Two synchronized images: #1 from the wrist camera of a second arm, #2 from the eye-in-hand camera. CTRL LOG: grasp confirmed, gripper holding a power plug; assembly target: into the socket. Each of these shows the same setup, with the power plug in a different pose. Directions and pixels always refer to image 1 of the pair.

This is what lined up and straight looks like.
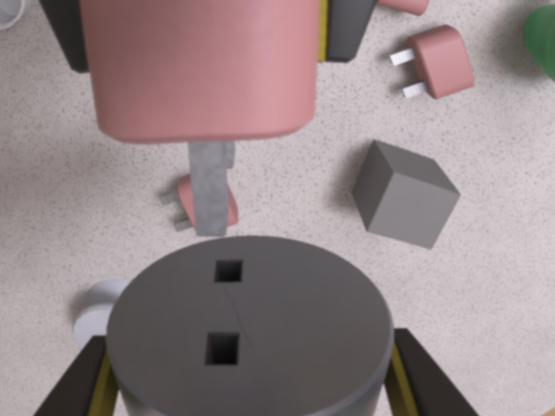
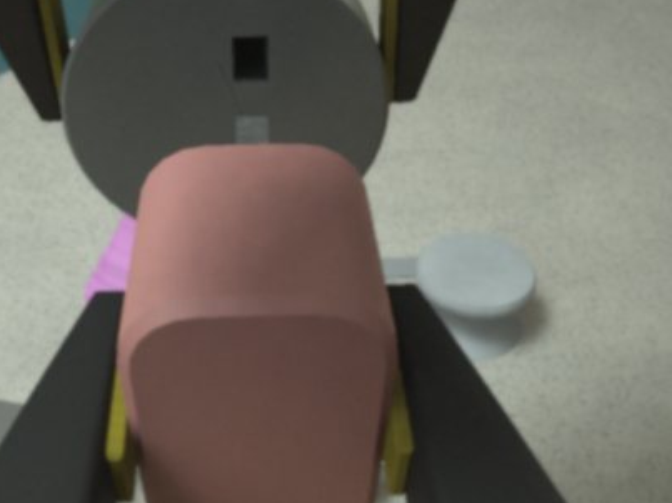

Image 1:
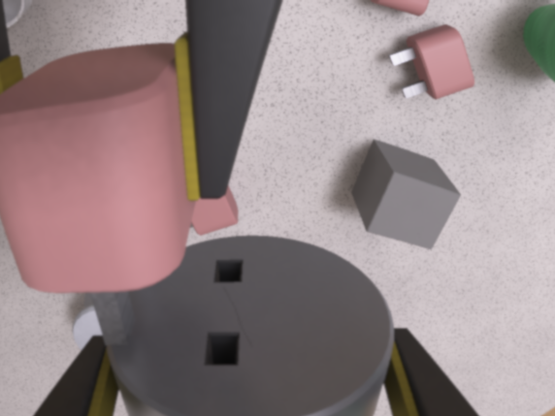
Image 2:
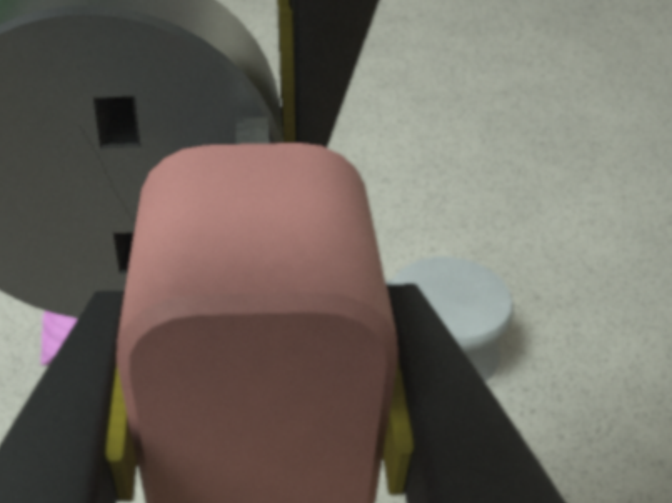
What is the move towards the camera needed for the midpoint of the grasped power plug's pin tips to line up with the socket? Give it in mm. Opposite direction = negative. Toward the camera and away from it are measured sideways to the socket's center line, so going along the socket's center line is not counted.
6
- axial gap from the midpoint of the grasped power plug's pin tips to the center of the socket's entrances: 2 mm
